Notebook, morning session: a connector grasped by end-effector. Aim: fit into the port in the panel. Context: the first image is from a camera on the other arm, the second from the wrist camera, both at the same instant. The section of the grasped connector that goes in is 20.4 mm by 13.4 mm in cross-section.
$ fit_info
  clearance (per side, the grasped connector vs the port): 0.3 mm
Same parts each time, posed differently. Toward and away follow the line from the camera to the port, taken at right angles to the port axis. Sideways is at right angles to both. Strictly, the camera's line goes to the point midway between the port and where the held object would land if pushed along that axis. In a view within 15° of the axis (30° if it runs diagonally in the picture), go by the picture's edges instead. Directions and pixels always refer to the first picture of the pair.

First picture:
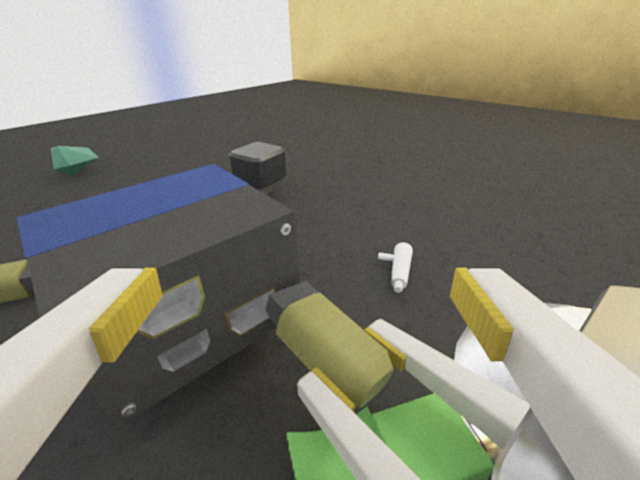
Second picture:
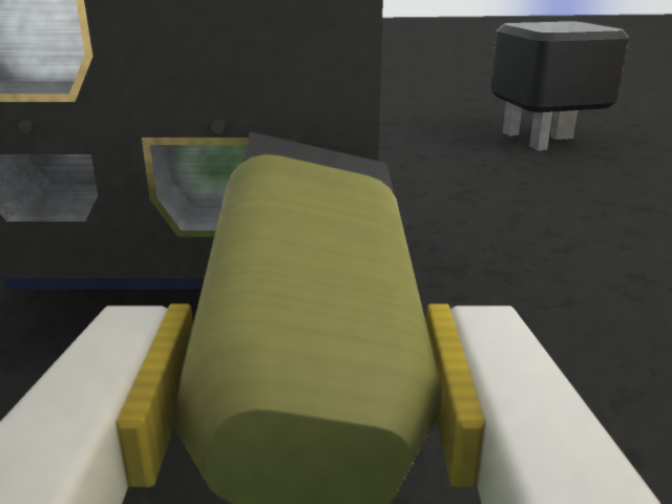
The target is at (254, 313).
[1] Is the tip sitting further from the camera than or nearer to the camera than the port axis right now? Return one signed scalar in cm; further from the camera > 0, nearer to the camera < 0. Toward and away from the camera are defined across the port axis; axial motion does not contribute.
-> +0.5
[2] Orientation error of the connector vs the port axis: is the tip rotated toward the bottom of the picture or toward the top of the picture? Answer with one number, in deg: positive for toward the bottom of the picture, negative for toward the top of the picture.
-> -2
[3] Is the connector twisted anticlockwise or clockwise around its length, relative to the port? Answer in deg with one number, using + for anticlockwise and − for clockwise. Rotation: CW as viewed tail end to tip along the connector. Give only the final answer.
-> -15
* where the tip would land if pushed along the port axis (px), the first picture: (280, 295)
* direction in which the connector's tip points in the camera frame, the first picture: [-0.68, -0.50, 0.54]

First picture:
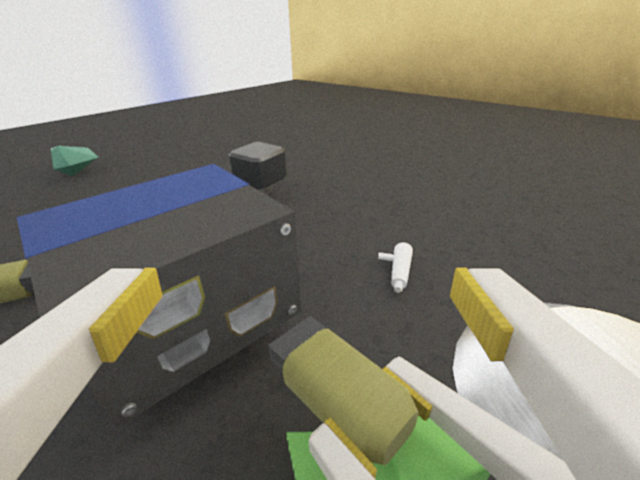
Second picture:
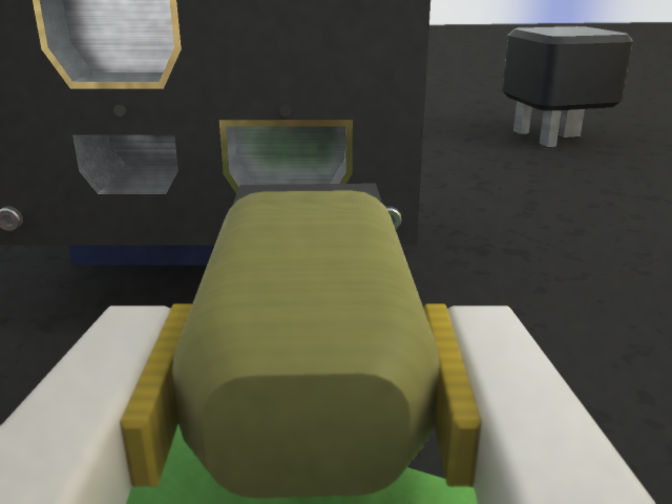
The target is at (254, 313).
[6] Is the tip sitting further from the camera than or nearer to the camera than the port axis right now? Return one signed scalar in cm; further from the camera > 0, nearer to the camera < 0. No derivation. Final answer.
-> +0.5
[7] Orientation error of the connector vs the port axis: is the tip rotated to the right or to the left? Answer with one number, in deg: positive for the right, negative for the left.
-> -3
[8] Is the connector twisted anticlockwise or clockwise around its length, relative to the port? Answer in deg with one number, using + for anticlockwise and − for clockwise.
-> 0
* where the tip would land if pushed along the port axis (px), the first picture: (264, 314)
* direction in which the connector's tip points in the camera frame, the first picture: [-0.68, -0.36, 0.64]

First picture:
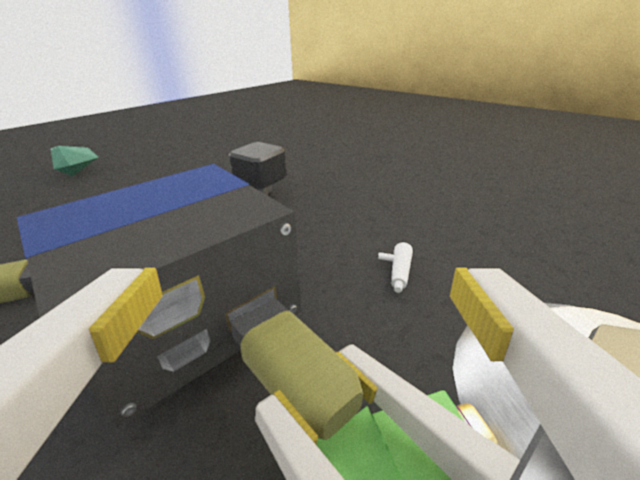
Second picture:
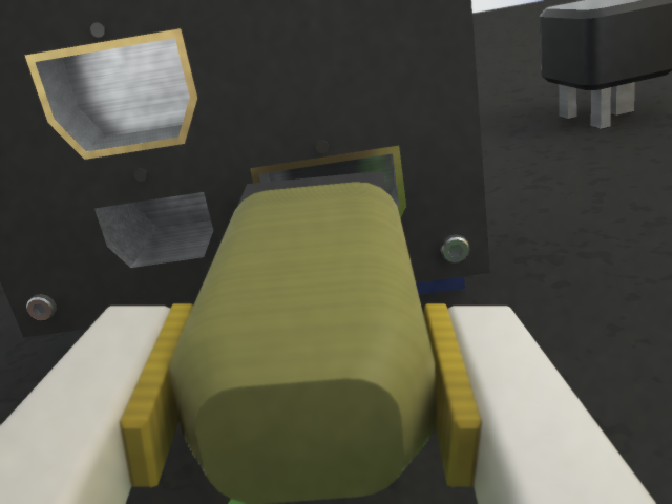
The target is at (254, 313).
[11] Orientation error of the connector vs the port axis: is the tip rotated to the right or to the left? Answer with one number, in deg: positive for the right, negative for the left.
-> 0
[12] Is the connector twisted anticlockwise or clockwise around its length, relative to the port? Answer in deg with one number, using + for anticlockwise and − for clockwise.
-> -3
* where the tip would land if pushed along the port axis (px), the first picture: (249, 316)
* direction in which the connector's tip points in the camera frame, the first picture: [-0.66, -0.41, 0.63]
